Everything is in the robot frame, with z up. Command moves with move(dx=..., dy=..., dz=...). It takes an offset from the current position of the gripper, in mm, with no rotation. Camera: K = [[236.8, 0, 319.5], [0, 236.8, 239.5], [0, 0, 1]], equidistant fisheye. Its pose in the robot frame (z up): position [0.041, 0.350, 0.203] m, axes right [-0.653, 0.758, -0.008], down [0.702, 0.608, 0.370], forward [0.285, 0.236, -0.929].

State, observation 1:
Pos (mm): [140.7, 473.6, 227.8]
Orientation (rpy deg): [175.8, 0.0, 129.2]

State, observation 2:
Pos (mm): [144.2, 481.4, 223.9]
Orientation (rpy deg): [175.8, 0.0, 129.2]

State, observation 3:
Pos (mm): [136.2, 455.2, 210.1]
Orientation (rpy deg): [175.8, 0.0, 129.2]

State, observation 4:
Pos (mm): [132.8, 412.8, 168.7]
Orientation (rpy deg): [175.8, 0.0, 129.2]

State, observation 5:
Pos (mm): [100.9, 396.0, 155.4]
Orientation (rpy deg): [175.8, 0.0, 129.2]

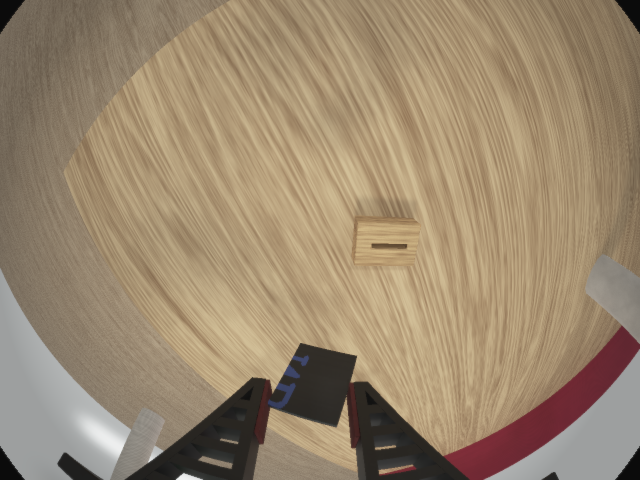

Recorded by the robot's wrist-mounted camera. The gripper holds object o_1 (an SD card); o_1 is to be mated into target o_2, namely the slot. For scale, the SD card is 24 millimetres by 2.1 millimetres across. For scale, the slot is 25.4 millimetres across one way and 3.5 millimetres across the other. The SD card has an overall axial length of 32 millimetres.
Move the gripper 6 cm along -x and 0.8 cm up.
move(dx=-60.0, dy=0.0, dz=8.0)
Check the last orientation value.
[175.8, 0.0, 129.2]
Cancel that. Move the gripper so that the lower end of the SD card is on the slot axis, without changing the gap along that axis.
move(dx=-38.4, dy=23.8, dz=0.0)
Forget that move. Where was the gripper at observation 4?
[132.8, 412.8, 168.7]
